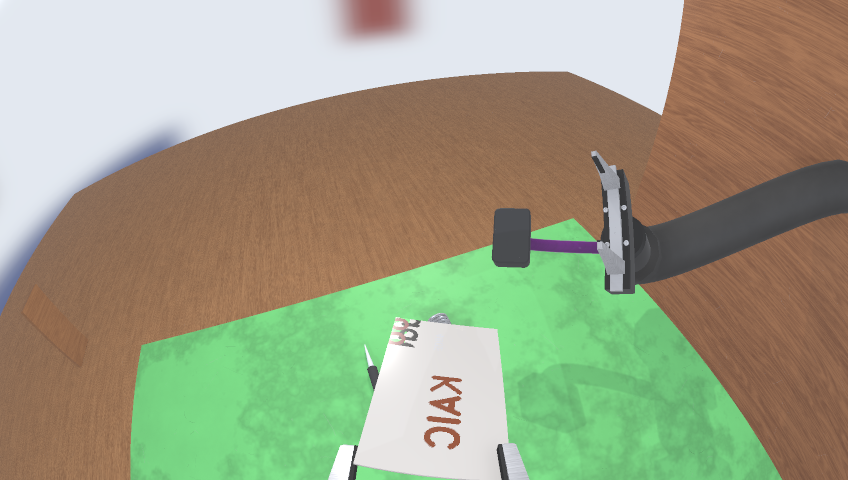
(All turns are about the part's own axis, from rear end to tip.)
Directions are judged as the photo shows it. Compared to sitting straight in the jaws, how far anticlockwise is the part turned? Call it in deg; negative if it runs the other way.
-5

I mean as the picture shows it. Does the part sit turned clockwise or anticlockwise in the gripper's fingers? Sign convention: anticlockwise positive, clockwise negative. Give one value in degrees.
-5

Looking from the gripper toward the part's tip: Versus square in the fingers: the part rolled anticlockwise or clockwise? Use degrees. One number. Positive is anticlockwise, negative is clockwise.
-5

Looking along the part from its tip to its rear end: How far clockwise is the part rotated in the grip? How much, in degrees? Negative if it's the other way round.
-5
